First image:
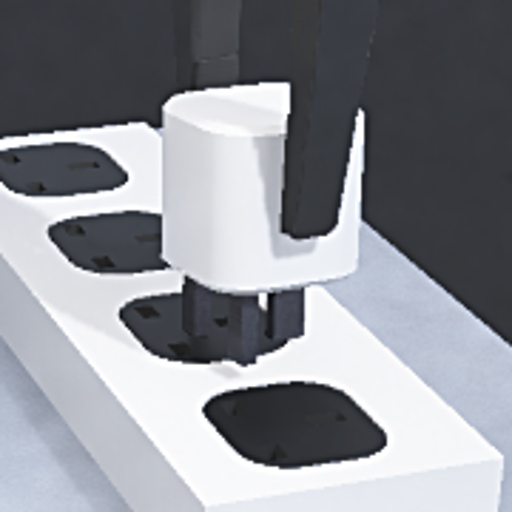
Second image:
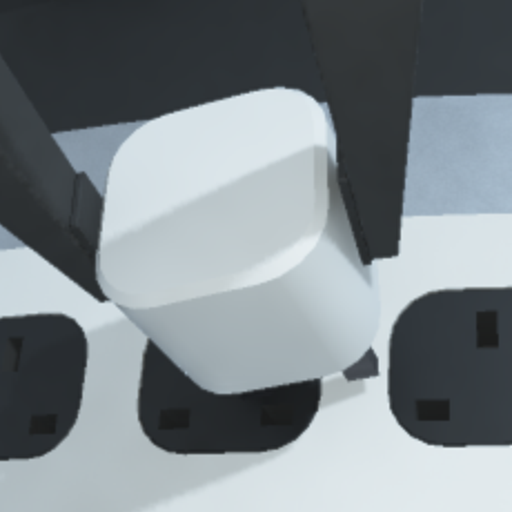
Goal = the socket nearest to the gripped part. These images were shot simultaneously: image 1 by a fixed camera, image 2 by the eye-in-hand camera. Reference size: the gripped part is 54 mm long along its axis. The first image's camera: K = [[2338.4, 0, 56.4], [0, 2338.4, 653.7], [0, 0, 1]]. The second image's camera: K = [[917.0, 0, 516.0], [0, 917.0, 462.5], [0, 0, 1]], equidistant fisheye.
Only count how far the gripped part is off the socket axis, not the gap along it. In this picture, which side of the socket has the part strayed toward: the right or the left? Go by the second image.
It has strayed toward the right.

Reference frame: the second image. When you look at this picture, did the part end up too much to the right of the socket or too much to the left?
right

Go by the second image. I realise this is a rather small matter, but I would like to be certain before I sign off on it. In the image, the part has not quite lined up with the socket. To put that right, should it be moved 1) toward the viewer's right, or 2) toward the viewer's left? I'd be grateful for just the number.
2

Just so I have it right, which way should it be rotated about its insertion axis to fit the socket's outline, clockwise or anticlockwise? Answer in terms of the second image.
Clockwise

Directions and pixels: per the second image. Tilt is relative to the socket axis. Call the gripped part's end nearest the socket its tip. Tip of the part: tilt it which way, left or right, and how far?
6° to the left

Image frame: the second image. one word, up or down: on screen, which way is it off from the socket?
up
